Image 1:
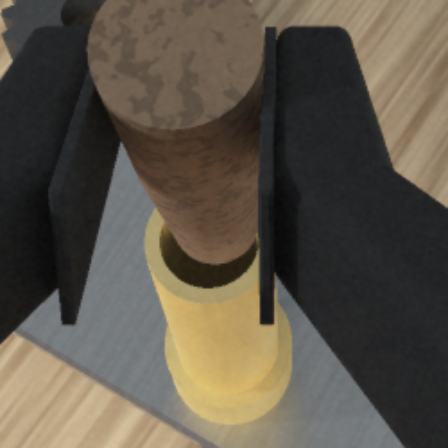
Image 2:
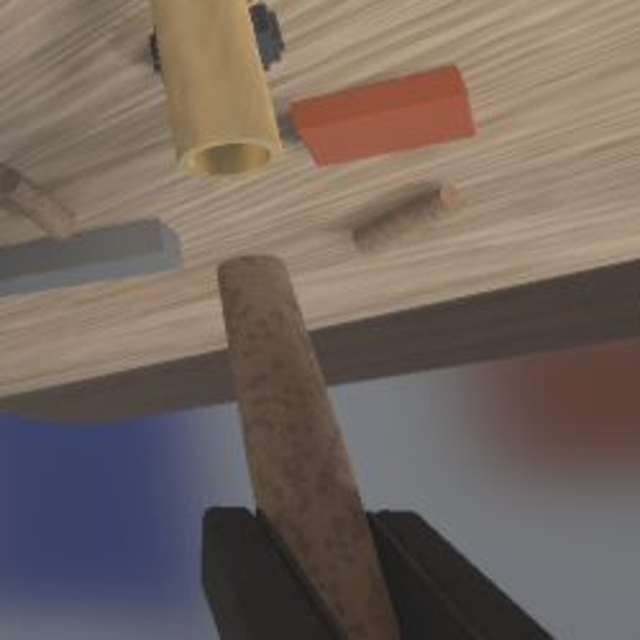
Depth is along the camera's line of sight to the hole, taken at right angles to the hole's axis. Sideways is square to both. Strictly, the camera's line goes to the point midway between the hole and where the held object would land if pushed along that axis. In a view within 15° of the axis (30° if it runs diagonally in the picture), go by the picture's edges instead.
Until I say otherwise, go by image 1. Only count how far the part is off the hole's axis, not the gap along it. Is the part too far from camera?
No
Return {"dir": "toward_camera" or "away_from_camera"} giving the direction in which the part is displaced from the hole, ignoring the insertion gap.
{"dir": "toward_camera"}
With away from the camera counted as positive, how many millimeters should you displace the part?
4 mm
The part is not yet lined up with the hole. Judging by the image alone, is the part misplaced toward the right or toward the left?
Toward the right
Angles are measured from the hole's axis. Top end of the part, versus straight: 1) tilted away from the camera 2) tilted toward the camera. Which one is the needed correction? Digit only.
1
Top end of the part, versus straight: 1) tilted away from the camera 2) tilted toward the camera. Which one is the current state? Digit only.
2
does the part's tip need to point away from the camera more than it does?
no
